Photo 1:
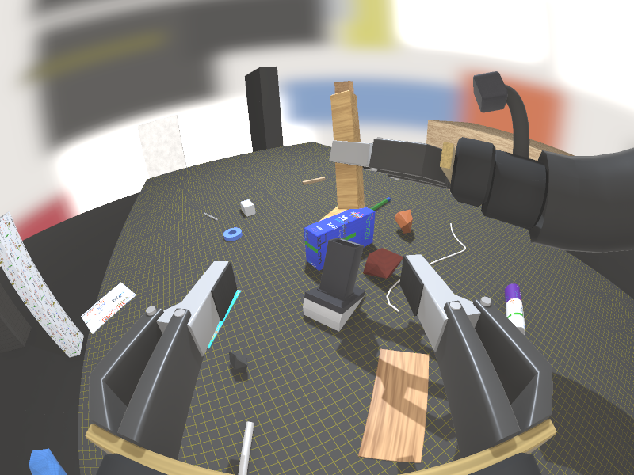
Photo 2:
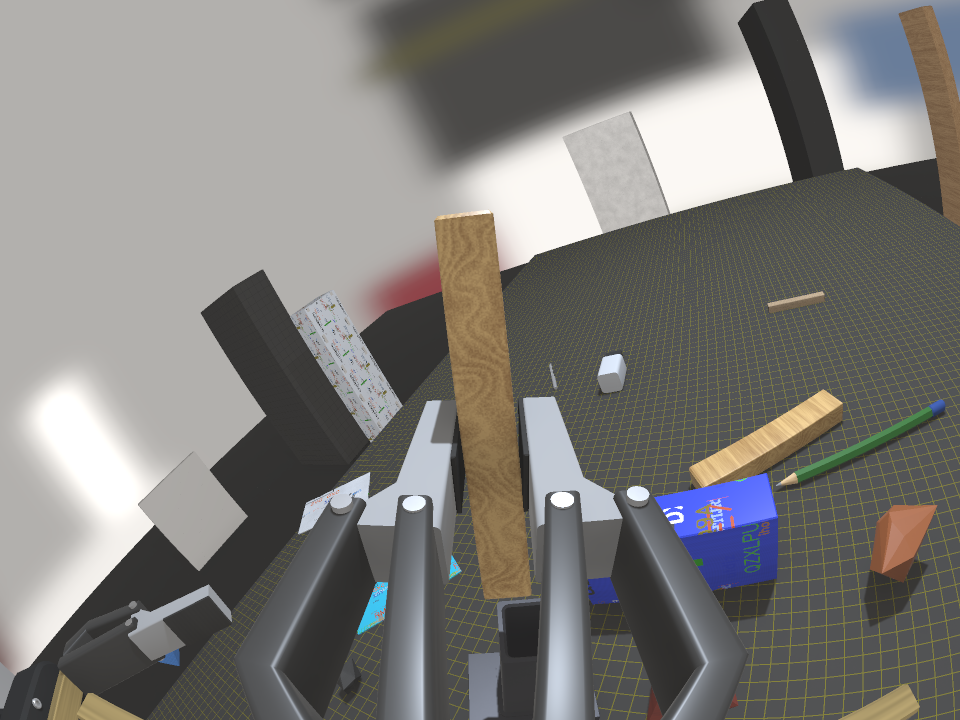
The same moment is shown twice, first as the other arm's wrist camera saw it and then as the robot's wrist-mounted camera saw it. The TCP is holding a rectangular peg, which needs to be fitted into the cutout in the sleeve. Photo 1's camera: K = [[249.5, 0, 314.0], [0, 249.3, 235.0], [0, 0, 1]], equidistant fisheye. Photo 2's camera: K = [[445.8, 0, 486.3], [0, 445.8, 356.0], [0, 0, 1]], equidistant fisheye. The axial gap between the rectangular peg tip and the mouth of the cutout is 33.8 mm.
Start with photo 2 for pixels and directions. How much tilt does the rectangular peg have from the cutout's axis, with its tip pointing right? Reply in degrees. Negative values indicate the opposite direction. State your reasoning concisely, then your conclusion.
Tip at [507, 579]
50 mm back along its center line: [491, 438]
If it were straight, that would be at [504, 457]
The difference has a component of 14.7 px left
At about 3.73 px/mm, that's 14.7 / 3.73 = 3.9 mm
Its tail end leans asin(3.9 / 50) = 4° that way, so its tip points right
Final answer: 4

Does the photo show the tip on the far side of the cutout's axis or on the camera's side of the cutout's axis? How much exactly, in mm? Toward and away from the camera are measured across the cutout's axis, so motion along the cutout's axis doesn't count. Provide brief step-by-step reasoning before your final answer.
Photo 2: tip at [507, 579], cutout at [529, 628]
Photo 1: tip at [351, 208], cutout at [346, 242]
Let g be the gap along the axis, d the offset away from photo 2's camera, and s the offset to the right in photo 2
s ≈ -7.4 mm
In photo 2 it looks 16.3 mm out along the axis: 0.53 g + 0.84 d + 0.03 s = 16.3
In photo 1 it looks 31.3 mm out along the axis: 0.98 g + 0.11 d + 0.2 s = 31.3
Solving: g = 33.6 mm, d = -1.5 mm
Final answer: Camera's side, 1.5 mm

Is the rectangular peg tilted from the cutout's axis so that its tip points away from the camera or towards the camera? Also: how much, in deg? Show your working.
If it were straight, the rectangular peg would be seen about 39° from end-on
It's seen about 52° from end-on
Its tail end leans 52 - 39 = 13° away from the camera, so its tip points towards the camera
Final answer: Towards, 13 degrees
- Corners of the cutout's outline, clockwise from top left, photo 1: [331, 240], [339, 238], [360, 244], [354, 247]
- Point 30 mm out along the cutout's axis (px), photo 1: [352, 212]
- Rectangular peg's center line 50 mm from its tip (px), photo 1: [348, 154]
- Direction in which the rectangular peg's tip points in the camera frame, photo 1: [0.06, 0.99, 0.15]
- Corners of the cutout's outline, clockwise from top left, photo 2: [503, 606], [547, 602], [556, 652], [508, 656]
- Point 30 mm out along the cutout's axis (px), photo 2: [530, 582]
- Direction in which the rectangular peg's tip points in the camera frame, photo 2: [0.11, 0.98, 0.16]
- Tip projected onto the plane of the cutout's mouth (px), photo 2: [509, 632]
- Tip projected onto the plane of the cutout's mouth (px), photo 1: [344, 244]

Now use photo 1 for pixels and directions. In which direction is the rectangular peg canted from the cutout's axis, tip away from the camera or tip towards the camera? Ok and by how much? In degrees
Towards, 2 degrees

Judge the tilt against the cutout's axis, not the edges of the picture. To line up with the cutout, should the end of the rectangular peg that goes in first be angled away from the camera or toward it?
away
